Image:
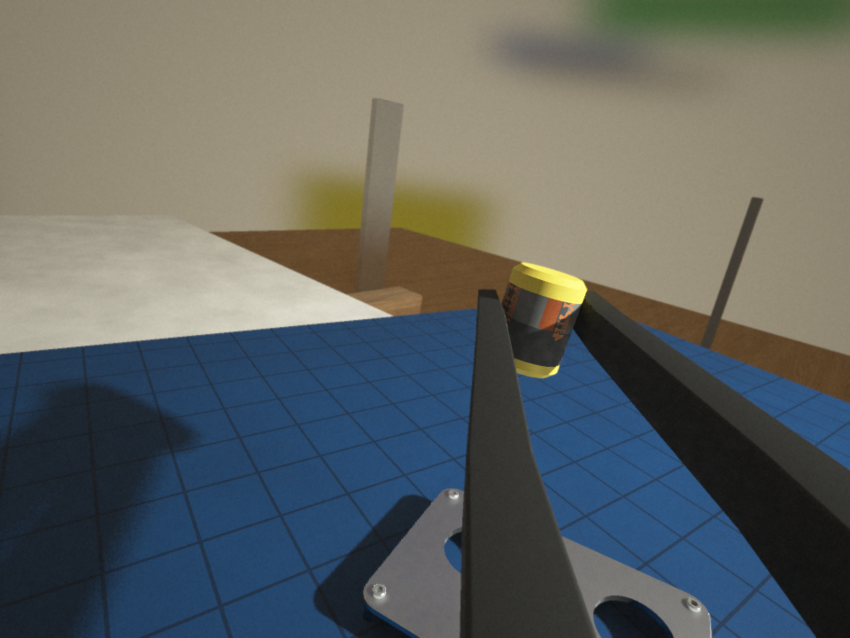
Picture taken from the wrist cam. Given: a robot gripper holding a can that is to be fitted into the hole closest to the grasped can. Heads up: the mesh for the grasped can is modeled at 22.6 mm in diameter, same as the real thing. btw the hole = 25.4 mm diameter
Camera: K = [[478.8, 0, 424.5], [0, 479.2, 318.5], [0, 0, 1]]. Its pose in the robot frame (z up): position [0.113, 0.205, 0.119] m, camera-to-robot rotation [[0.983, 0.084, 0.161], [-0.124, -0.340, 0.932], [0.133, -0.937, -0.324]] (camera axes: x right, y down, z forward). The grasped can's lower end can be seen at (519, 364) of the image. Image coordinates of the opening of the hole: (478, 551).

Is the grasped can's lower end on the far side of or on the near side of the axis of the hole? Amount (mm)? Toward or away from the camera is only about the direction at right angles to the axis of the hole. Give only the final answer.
far side, 1 mm
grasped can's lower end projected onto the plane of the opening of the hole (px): (479, 550)
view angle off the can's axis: 74°

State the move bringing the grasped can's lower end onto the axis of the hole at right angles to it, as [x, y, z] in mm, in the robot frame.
[-0.6, -0.7, 0.0]

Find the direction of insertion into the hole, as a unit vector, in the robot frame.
[0.00, 0.00, -1.00]
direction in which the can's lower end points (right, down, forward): [-0.26, 0.93, 0.25]
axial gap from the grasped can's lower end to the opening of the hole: 75 mm

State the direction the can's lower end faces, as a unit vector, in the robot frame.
[-0.14, -0.06, -0.99]
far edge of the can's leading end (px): (521, 357)

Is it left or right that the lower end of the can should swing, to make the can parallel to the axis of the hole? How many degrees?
right, 6°

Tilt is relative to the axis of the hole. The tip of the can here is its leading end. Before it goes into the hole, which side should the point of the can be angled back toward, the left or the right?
It should be angled back toward the right.

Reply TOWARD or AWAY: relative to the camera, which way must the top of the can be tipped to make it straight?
TOWARD
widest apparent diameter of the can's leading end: 60 px
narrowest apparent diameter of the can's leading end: 16 px
